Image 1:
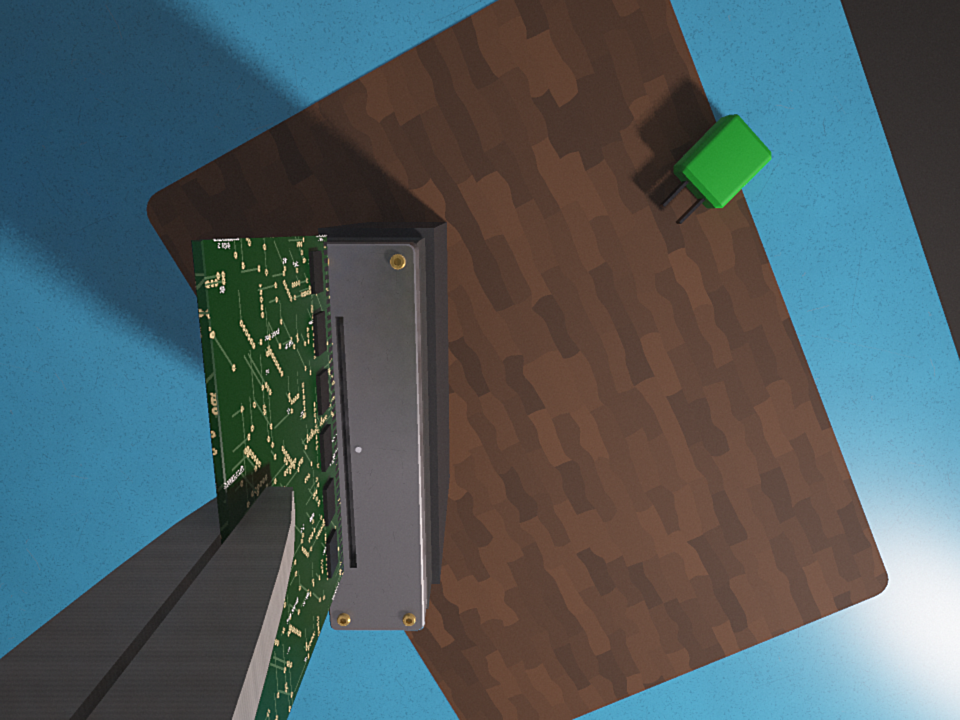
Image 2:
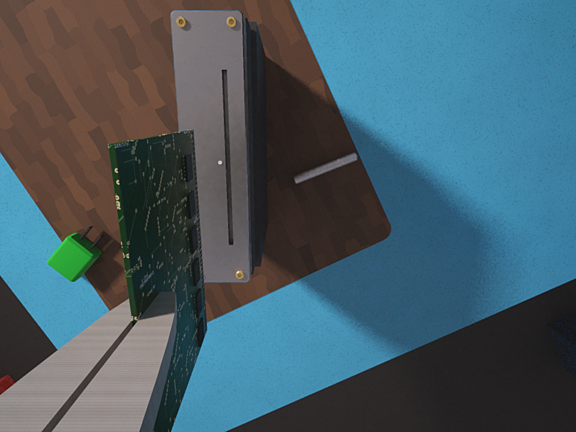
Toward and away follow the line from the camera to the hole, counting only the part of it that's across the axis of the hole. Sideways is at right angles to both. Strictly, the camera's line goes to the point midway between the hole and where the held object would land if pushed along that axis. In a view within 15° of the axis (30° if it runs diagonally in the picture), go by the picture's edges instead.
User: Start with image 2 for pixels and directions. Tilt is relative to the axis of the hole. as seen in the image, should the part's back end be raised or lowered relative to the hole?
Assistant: it should be raised.
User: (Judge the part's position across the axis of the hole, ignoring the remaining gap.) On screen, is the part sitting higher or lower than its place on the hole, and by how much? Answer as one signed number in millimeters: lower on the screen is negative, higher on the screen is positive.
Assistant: -28.1 mm
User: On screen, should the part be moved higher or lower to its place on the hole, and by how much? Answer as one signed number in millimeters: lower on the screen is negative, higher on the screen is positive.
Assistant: +28.1 mm
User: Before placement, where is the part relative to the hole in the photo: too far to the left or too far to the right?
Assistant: It's too far to the left.
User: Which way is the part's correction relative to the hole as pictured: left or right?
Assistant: Right
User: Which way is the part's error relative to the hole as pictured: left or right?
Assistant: Left
